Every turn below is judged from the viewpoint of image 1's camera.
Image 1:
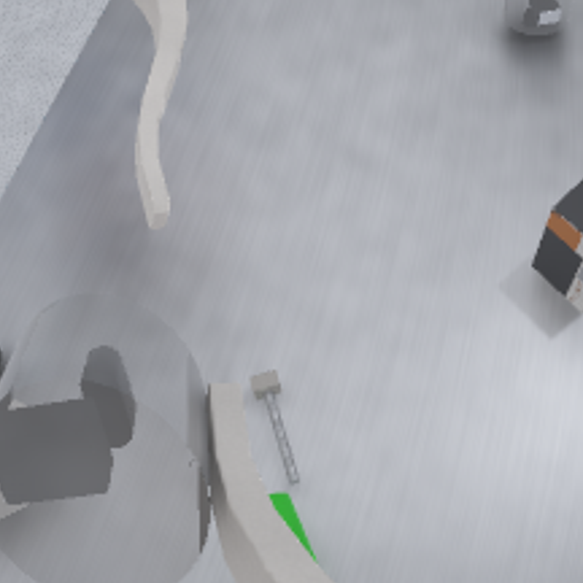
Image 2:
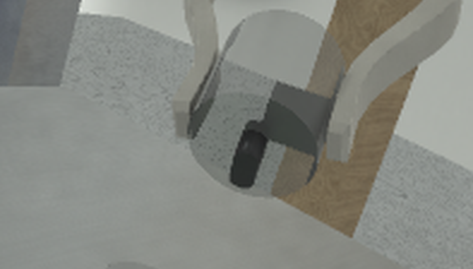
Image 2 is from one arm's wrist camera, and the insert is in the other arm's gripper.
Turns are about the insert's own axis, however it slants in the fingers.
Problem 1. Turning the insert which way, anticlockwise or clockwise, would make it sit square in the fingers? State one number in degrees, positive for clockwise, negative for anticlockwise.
14
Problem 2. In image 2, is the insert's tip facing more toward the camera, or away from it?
toward
